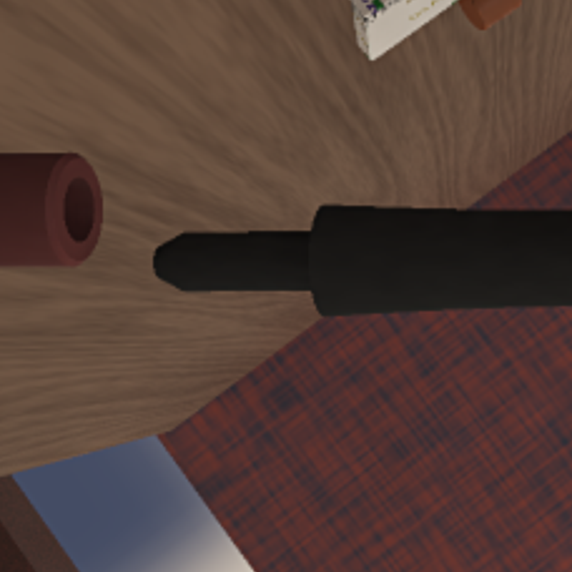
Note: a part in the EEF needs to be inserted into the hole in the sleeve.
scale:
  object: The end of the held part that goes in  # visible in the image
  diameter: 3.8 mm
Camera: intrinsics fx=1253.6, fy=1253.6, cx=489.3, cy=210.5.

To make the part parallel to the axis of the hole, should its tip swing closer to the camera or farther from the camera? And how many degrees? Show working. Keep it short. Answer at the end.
If it were straight, the part would be seen about 66° from end-on
It's seen about 66° from end-on
Its back end leans 66 - 66 = 0°
=> 0°
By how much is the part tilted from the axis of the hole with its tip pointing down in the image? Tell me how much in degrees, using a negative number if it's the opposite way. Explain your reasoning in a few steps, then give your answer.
Tip at (160, 262)
20 mm back along its center line: (469, 259)
If it were straight, that would be at (469, 262)
The difference has a component of 3.4 px up in the image
At about 16.34 px/mm, that's 3.4 / 16.34 = 0.2 mm
Its back end leans asin(0.2 / 20) = 1° that way, so its tip points down in the image
=> 1
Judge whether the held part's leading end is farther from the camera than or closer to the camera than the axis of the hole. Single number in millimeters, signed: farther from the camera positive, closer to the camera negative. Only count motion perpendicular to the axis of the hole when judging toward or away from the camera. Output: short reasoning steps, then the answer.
Tip at (160, 262), hole at (79, 209)
Gap along the axis ≈ 6.4 mm
Pushed straight in, it lands at (66, 262)
Its miss has a component of 12.8 px closer to the camera
Scale that way ≈ 7.39 px/mm
Offset = 12.8 / 7.39 = 1.7 mm
=> -1.7
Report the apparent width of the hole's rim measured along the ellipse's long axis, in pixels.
65 px
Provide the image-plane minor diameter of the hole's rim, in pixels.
31 px
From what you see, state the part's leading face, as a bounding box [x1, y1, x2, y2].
[153, 245, 166, 278]
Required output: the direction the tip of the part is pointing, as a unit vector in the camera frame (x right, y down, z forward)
[-0.99, 0.02, 0.16]
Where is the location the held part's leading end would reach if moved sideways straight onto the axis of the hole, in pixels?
(171, 209)
